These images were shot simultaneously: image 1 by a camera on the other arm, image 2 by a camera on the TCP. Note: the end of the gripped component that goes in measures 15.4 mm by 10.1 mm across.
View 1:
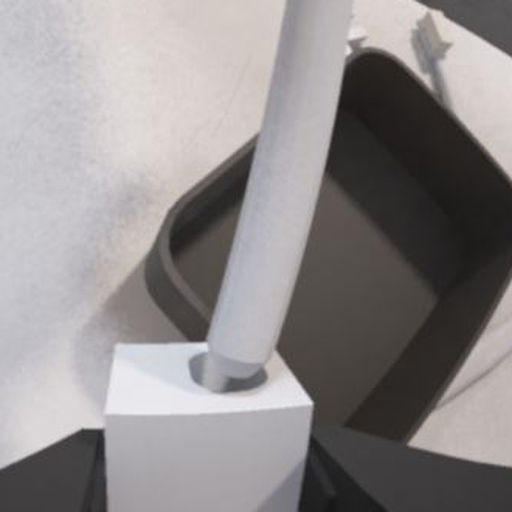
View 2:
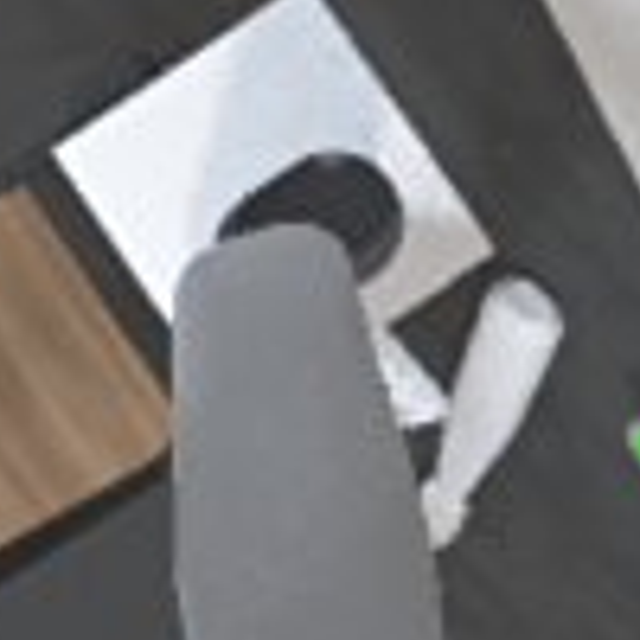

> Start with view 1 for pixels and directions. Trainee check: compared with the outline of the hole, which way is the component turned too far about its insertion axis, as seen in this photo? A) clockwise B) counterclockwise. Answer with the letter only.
A
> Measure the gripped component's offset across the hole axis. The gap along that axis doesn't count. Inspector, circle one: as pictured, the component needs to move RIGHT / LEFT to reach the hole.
Left
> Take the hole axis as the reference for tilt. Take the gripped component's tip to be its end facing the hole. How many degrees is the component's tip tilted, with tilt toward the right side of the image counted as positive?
-13°
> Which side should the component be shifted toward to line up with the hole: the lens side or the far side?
the far side
